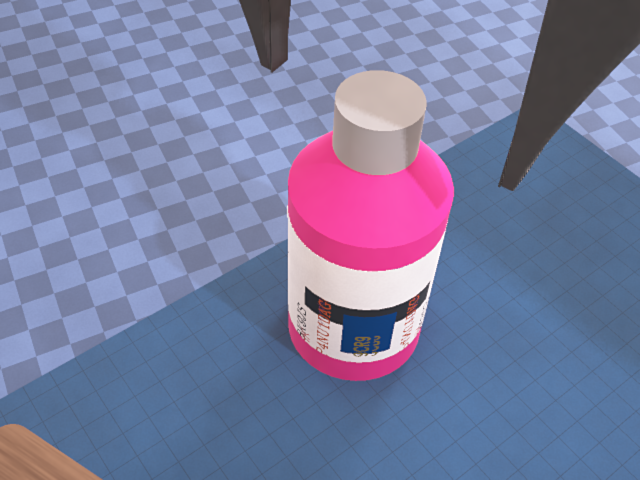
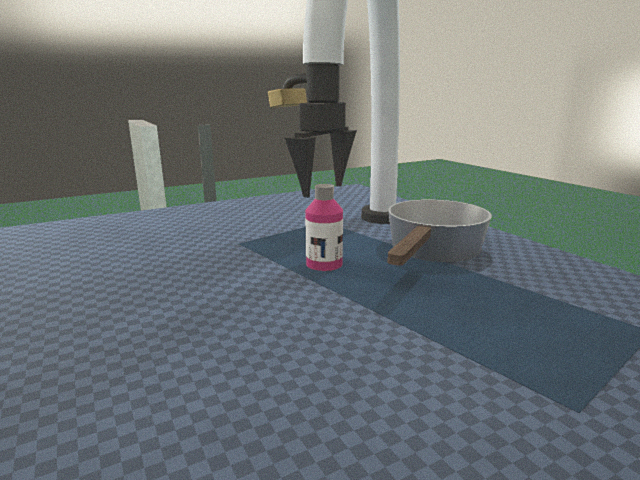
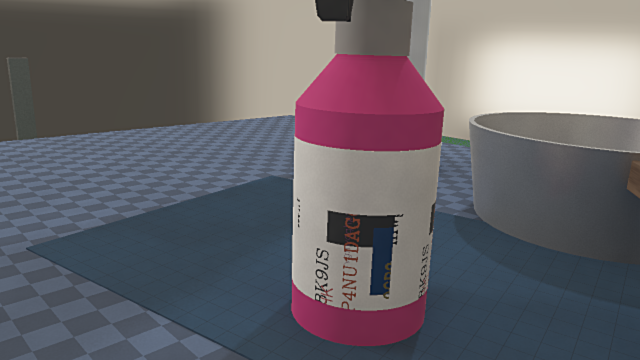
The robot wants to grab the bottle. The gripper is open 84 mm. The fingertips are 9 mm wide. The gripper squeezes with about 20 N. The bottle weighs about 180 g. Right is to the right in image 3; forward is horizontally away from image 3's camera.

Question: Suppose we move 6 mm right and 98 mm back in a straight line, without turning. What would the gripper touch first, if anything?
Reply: The bottle
